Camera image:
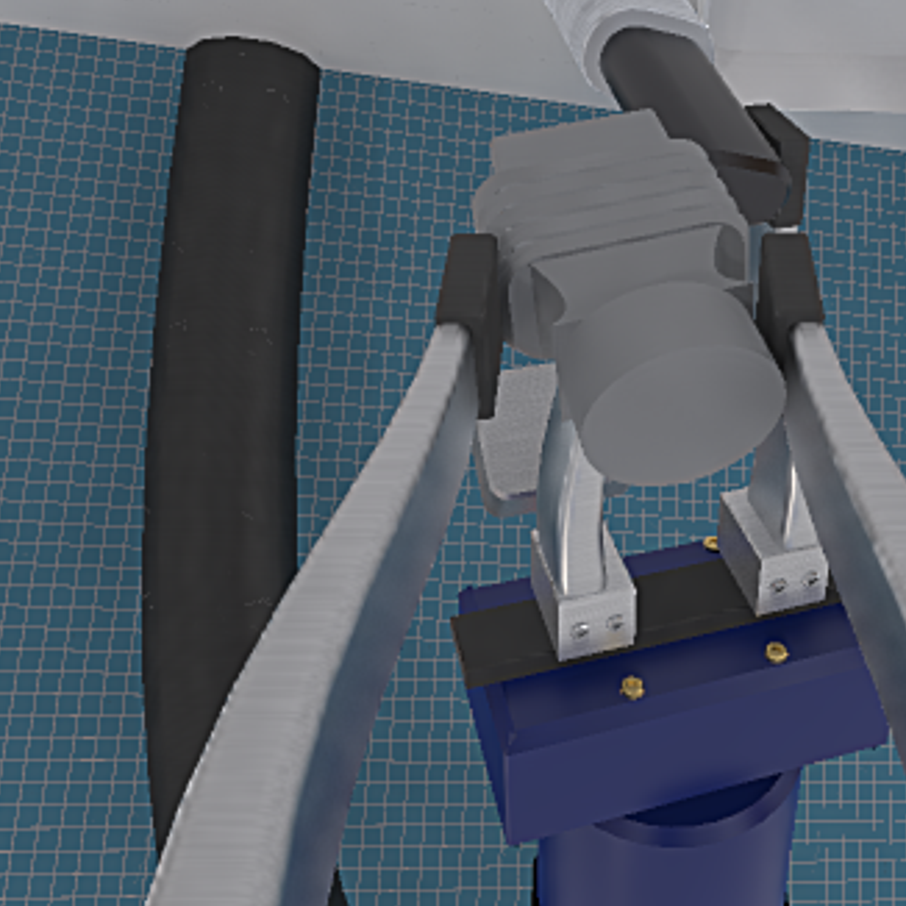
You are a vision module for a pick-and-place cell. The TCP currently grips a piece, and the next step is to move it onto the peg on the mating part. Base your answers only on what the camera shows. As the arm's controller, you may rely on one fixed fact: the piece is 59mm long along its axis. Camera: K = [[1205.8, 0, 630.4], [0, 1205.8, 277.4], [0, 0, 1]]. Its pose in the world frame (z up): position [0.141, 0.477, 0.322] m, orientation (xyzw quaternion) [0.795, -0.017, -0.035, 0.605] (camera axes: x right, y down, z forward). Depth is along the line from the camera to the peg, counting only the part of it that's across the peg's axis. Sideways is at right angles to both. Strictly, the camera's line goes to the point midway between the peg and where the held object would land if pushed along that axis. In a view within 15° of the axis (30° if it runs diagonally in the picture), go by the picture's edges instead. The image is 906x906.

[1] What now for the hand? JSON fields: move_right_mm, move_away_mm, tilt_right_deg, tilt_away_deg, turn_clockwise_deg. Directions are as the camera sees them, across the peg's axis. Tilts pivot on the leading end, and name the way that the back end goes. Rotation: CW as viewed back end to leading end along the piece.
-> {"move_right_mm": 21.5, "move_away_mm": 21.0, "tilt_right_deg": 1, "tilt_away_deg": -1, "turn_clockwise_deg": 24}

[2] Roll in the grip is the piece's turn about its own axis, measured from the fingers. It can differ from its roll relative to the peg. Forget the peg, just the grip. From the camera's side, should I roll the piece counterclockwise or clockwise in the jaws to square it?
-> clockwise

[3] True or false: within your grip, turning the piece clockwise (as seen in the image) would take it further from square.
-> False

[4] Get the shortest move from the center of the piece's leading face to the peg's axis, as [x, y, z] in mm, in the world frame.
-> [26.3, -14.6, -0.8]

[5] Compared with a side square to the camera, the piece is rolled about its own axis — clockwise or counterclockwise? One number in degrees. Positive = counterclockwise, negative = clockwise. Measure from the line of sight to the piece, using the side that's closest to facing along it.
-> -15

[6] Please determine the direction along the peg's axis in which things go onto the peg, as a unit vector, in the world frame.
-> [-0.34, -0.56, -0.76]

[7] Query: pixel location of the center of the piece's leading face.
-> (576, 169)

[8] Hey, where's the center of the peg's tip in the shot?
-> (735, 195)

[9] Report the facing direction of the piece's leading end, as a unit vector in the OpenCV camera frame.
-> [-0.27, -0.60, 0.76]

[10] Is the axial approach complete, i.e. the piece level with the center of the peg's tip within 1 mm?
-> yes

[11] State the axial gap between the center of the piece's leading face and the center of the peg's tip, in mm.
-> 0.3 mm

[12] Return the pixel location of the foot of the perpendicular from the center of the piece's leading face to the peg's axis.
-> (736, 196)

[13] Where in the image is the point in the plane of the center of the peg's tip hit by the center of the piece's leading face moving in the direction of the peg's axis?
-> (576, 168)

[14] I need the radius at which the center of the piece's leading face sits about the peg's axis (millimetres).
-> 30.1 mm
